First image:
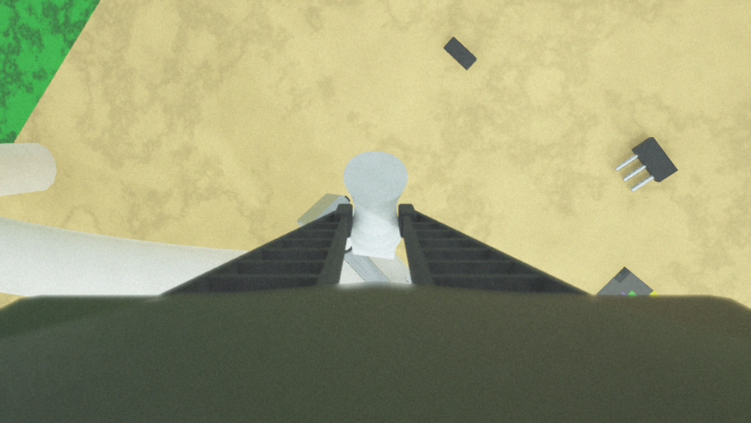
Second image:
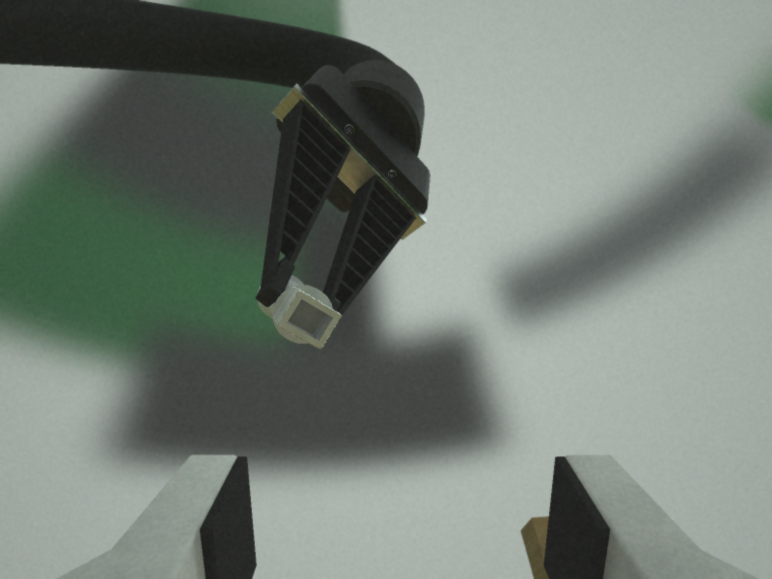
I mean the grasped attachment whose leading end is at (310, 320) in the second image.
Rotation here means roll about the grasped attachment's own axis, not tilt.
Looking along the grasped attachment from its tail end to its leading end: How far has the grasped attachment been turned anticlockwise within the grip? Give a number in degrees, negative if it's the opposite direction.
-8

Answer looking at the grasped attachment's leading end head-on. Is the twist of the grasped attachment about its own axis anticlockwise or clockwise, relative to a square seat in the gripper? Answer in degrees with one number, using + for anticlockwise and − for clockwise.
8

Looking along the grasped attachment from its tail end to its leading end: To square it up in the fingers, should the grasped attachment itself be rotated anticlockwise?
yes
